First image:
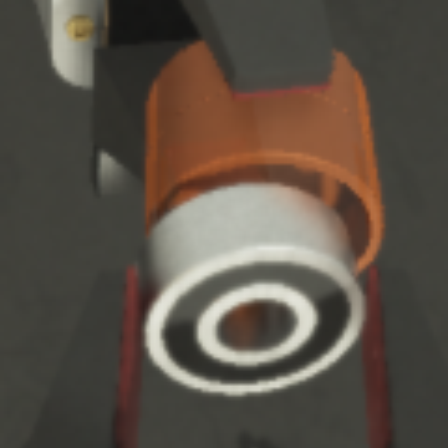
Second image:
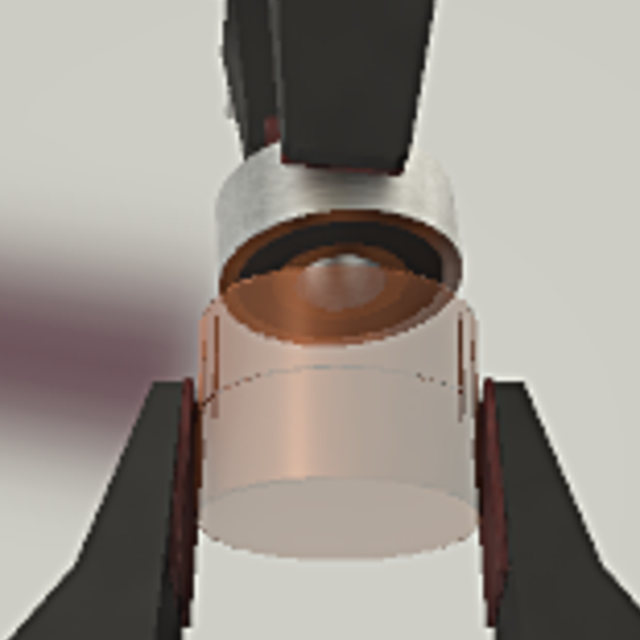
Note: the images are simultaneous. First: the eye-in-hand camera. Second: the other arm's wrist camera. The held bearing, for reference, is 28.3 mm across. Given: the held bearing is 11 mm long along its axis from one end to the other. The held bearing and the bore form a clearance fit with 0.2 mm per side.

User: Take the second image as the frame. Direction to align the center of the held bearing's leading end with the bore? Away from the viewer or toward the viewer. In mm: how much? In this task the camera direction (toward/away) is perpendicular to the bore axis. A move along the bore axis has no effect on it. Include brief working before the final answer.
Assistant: The second image: leading end at x=341, y=283, bore at x=338, y=328
The first image: leading end at x=243, y=263, bore at x=264, y=238
Let g be the gap along the axis, d the offset away from the second image's camera, and s the offset to the right in the second image
s ≈ 0.3 mm
In the second image it looks 5.1 mm out along the axis: 0.9 g - 0.43 d = 5.1
In the first image it looks -3.0 mm across the axis (right is positive): 0.98 d - 0.19 s = -3.0
Solving: g = 4.2 mm, d = -3.0 mm
Final answer: away, 3.0 mm
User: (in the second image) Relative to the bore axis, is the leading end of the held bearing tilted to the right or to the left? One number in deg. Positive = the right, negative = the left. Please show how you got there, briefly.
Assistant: Leading end at x=341, y=283
10 mm back along its center line: x=334, y=213
If it were straight, that would be at x=341, y=208
The difference has a component of 6.6 px to the left
At about 8.45 px/mm, that's 6.6 / 8.45 = 0.8 mm
Its back end leans asin(0.8 / 10) = 5° that way, so its leading end points to the right
Final answer: 5
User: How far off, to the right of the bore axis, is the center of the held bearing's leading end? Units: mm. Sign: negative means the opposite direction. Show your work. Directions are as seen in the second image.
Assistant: Leading end at x=341, y=283, bore at x=338, y=328
Gap along the axis ≈ 4.3 mm
Pushed straight in, it lands at x=341, y=317
Its miss has a component of 2.8 px to the right
Scale that way ≈ 8.67 px/mm
Offset = 2.8 / 8.67 = 0.3 mm
Final answer: 0.3
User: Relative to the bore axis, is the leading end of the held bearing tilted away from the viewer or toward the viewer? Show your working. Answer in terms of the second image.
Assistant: Leading end at x=341, y=283
10 mm back along its center line: x=334, y=213
If it were straight, that would be at x=341, y=208
The difference has a component of 4.5 px away from the viewer
At about 4.42 px/mm, that's 4.5 / 4.42 = 1.0 mm
Its back end leans asin(1.0 / 10) = 6° that way, so its leading end points toward the viewer
Final answer: toward
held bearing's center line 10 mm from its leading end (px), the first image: x=255, y=321
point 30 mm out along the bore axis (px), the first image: x=277, y=433
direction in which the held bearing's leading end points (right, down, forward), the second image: [0.08, 0.91, -0.42]
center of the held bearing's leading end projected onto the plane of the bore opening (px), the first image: x=242, y=238
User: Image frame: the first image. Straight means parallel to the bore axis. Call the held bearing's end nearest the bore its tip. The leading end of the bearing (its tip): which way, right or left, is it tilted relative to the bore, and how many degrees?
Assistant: Left, 7°
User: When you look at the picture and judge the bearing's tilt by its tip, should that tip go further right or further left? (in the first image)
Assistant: The tip should go further right.
